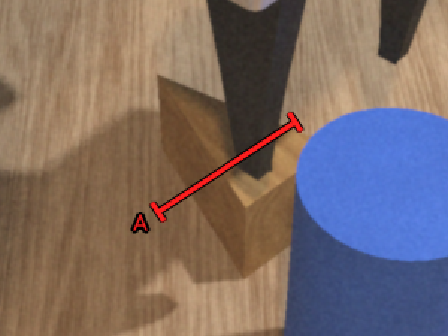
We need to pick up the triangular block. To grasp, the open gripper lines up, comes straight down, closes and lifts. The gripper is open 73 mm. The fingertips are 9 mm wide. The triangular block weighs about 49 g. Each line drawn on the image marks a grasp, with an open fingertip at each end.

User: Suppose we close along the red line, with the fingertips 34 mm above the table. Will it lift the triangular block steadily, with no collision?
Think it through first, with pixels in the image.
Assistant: Open fingertips: (158, 211) and (295, 122)
Way in: clear.
The fingers overlap it by 10 mm from their tips.
Width at the pads: 33 mm
Once gripped, the pads press on it about 15° from head-on.
Weight: about 49 g
Center of mass: (242, 178), 1 mm horizontally from the middle of where it's gripped
The pads can hold that.
Answer: Yes.
